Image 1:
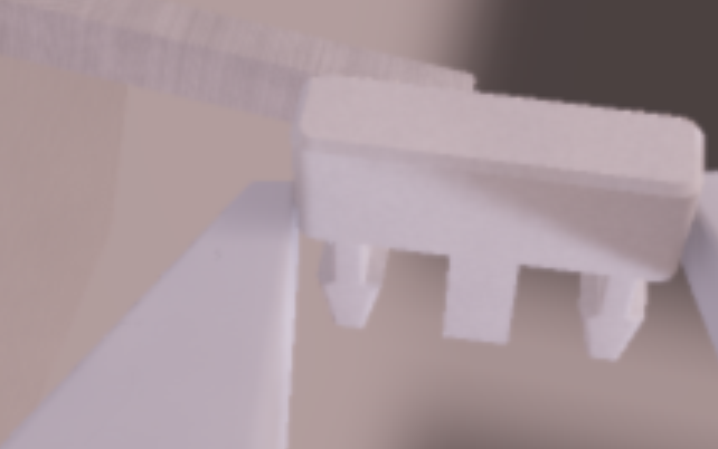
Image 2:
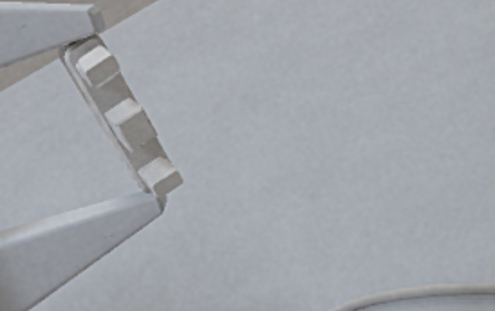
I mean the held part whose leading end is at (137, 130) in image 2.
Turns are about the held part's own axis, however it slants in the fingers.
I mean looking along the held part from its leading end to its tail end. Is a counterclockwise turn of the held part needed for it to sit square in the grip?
No
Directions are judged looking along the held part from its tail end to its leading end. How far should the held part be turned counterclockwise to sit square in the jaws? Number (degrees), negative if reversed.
10
